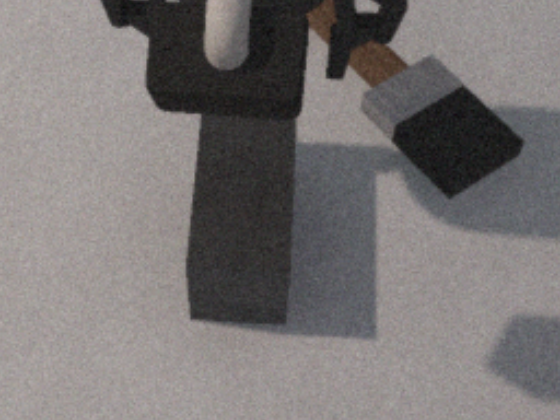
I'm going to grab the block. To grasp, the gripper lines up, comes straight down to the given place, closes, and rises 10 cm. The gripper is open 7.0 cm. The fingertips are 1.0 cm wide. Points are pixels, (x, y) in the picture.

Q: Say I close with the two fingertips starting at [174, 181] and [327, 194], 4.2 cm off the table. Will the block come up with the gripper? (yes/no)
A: yes
